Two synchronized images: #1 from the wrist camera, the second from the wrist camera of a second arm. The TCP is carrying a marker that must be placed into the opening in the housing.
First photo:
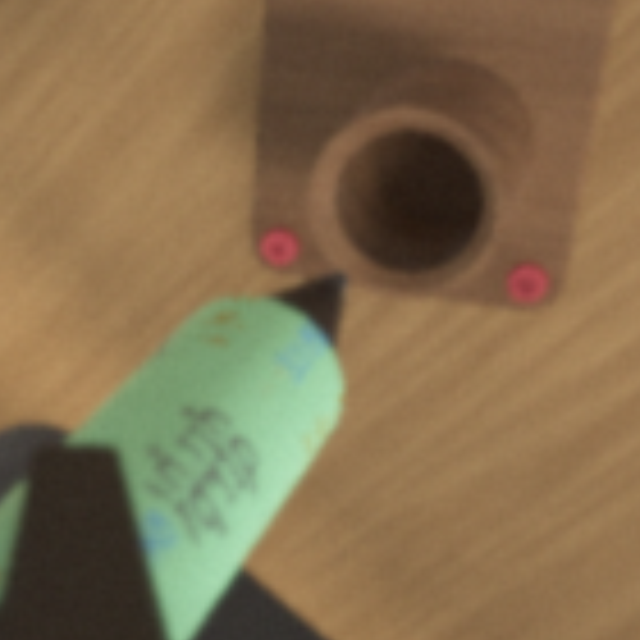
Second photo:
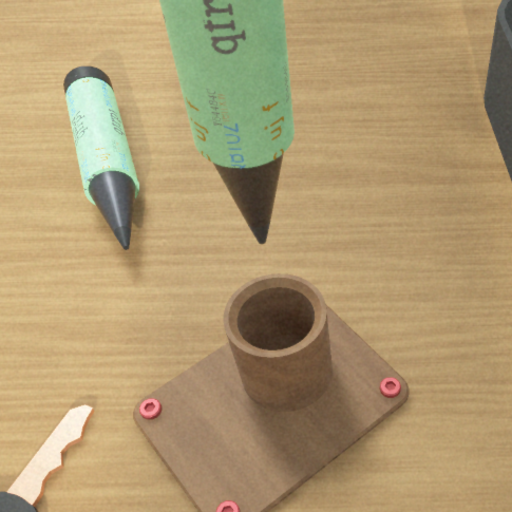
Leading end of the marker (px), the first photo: (339, 278)
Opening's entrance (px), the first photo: (404, 207)
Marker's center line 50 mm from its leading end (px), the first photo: (179, 470)
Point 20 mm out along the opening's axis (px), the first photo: (370, 256)
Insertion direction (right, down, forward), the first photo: [0.39, -0.45, 0.80]
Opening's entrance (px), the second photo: (275, 313)
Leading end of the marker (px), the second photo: (262, 241)
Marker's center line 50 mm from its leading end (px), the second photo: (227, 32)
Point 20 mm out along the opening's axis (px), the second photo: (264, 262)
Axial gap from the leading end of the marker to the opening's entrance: 29 mm
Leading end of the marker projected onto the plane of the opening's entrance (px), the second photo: (277, 317)
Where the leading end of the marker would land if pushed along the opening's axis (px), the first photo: (393, 203)
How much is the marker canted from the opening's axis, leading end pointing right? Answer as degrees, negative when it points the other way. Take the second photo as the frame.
-1
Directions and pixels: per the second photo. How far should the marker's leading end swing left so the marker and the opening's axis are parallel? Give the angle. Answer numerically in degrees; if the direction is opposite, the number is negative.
-1
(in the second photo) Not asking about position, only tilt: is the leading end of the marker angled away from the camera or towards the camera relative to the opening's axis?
Away
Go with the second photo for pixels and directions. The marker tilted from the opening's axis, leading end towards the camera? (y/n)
No
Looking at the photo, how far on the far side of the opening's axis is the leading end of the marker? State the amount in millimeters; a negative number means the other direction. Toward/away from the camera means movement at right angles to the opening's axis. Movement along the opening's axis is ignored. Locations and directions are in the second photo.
-2
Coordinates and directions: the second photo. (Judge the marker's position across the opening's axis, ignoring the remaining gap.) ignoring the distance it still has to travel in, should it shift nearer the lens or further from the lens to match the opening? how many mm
further from the lens, 2 mm
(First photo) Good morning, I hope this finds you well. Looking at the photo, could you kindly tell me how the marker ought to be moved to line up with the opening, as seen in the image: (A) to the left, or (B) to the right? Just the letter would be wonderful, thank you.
B
